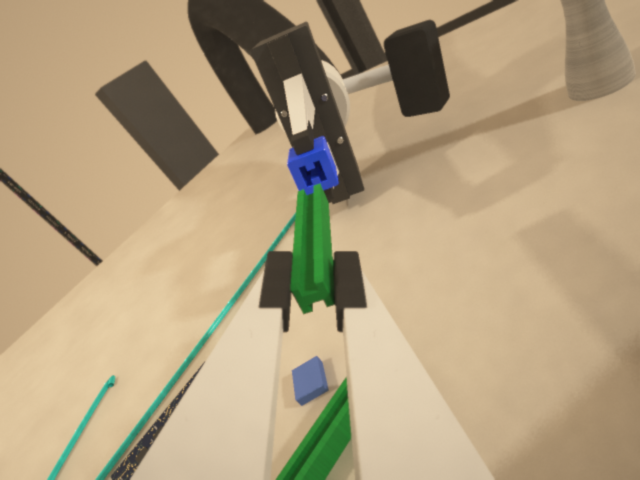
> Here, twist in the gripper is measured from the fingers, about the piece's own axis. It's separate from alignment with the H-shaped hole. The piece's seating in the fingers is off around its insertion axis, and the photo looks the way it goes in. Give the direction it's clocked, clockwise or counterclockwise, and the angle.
counterclockwise, 22°
